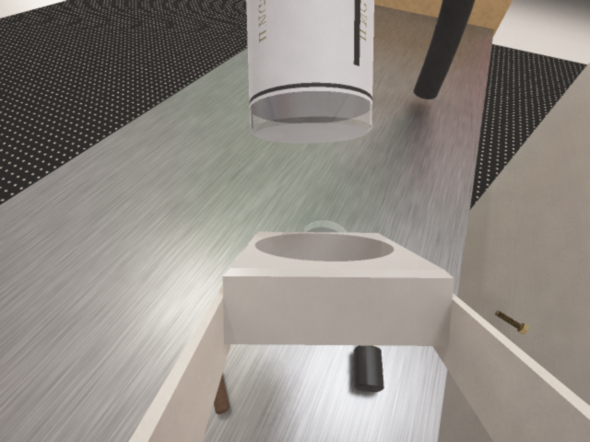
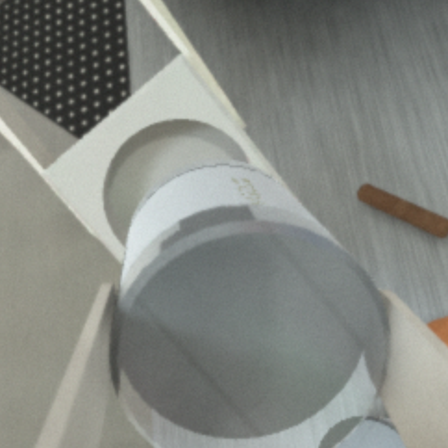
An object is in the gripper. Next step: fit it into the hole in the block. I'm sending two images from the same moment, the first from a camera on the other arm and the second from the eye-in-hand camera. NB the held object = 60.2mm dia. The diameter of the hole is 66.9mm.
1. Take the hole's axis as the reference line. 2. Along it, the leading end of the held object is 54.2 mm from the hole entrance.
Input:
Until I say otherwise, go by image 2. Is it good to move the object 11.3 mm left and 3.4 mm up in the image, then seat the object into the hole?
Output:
Yes. It's already straight, so go ahead.
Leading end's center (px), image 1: [310, 135]
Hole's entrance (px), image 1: [322, 244]
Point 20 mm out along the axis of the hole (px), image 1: [323, 203]
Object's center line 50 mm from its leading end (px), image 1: [309, 29]
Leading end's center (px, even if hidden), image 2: [215, 245]
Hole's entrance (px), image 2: [180, 197]
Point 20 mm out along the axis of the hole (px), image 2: [181, 209]
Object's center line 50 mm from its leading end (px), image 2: [234, 304]
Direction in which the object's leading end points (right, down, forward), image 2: [-0.01, -0.25, 0.97]
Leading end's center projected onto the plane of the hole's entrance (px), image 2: [206, 205]
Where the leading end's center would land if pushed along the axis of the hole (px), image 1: [308, 240]
